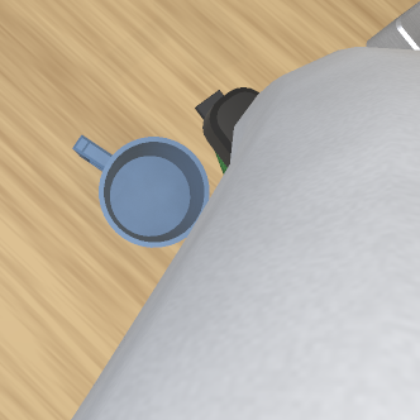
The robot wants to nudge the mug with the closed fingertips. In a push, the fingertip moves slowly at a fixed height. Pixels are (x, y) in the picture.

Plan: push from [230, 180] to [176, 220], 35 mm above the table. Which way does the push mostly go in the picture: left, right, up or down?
left

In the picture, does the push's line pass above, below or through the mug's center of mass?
Below it

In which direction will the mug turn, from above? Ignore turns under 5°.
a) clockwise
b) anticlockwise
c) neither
a
